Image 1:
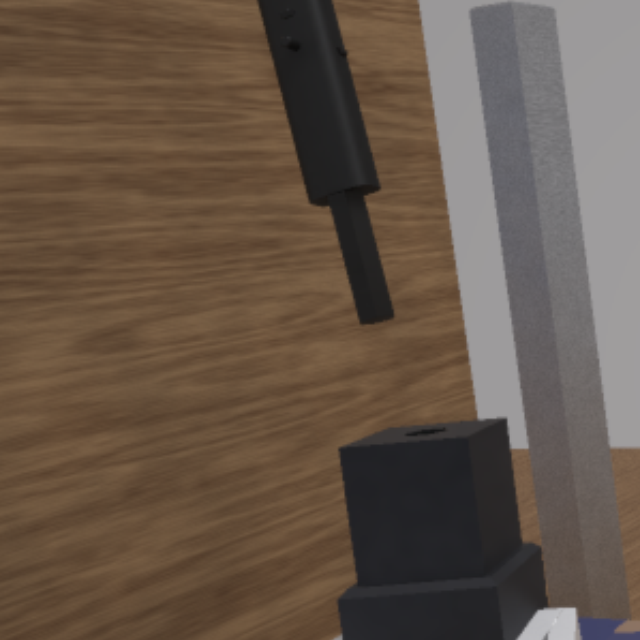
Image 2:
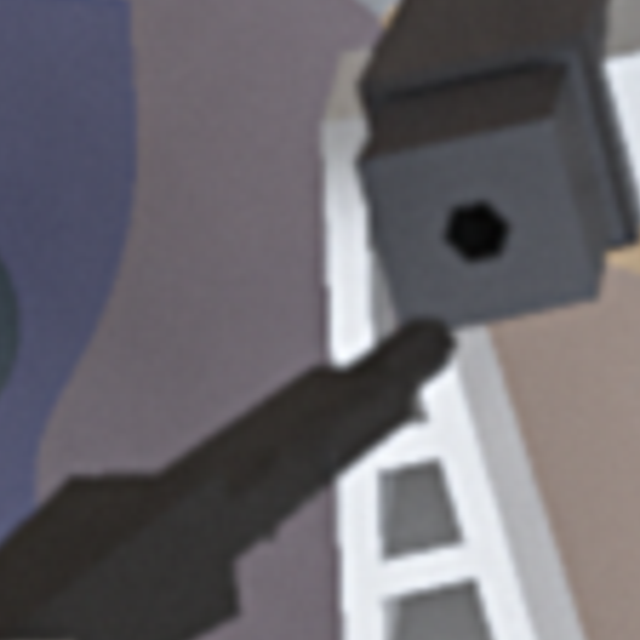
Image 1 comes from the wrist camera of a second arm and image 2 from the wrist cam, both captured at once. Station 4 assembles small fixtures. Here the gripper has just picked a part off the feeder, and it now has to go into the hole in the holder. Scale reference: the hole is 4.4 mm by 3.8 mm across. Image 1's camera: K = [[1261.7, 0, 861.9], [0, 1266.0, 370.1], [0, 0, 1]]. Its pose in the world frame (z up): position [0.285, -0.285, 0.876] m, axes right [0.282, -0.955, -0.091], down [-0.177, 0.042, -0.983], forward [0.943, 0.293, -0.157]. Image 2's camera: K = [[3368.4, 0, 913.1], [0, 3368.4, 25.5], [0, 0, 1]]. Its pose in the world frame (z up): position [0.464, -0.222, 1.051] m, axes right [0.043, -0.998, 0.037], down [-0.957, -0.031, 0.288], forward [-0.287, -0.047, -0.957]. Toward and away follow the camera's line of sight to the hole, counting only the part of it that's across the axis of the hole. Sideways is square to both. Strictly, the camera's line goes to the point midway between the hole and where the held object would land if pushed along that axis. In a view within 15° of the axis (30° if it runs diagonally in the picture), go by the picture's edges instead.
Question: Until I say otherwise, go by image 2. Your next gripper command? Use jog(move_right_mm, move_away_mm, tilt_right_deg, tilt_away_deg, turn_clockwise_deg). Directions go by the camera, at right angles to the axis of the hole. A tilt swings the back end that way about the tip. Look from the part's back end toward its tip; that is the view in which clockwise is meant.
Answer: jog(0.5, -3.5, 13, 1, -7)

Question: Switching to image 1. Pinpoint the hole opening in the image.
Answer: (426, 431)

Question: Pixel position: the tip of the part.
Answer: (377, 320)

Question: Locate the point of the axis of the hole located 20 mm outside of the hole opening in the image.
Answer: (399, 231)

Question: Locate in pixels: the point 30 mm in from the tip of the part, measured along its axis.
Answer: (301, 25)

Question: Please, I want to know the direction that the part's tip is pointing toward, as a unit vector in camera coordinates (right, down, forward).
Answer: [0.26, 0.96, -0.04]

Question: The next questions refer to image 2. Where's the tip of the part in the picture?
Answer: (430, 343)

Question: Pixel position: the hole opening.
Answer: (476, 232)

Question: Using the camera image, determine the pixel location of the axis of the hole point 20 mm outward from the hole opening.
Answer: (440, 341)

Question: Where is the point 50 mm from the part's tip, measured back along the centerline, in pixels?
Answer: (68, 609)

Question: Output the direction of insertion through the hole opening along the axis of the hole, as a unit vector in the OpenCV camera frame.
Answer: [-0.02, -0.25, 0.97]

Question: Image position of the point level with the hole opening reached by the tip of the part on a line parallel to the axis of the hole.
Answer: (451, 280)

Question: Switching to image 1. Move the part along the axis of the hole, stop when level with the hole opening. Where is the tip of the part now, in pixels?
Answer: (393, 438)
